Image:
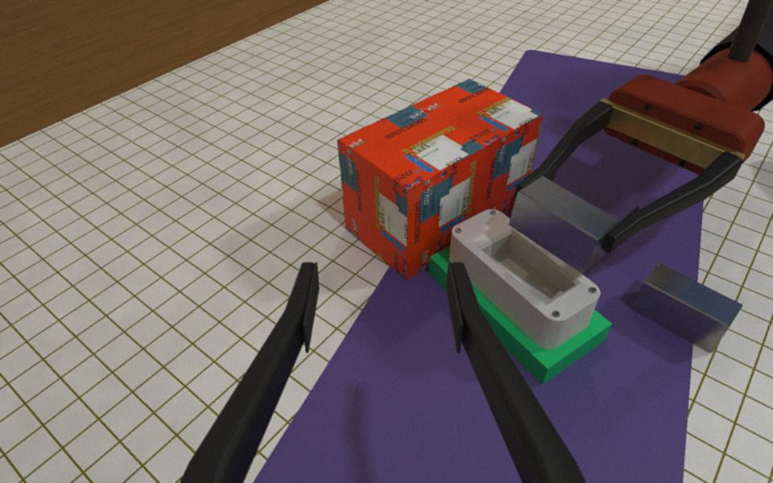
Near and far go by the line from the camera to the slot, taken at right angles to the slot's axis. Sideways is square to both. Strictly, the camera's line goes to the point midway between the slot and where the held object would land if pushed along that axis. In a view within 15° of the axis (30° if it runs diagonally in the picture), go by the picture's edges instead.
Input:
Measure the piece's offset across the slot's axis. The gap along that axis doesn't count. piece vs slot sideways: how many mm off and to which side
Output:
12 mm, right
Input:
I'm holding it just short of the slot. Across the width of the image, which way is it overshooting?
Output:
To the right.
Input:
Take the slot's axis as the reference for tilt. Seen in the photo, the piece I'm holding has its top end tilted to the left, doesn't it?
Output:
No
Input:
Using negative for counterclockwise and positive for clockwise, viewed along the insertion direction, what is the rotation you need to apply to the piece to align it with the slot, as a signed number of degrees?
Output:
+8°
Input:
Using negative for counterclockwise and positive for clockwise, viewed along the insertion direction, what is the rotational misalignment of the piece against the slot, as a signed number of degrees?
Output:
-8°
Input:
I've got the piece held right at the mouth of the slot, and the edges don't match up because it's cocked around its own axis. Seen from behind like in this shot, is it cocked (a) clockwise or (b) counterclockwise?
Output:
b
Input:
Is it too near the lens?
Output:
No
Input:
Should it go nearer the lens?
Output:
Yes
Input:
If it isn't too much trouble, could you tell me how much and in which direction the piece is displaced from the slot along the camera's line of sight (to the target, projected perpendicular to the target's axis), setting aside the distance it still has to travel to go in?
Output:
5 mm away from the camera
